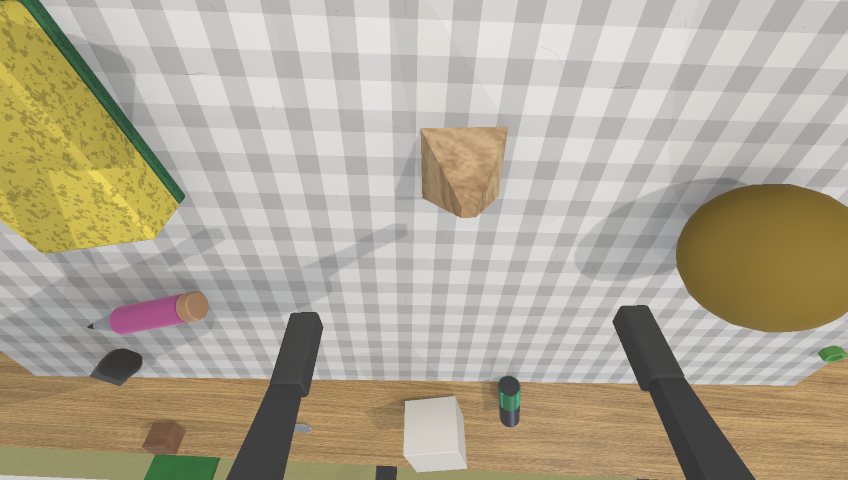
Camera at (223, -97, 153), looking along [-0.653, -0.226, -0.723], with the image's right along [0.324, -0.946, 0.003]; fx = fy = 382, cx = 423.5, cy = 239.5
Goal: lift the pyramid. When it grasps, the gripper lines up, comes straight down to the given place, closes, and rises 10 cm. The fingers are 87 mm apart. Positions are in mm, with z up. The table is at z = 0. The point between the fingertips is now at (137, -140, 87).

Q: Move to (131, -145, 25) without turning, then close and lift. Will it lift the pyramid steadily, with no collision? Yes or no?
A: Yes
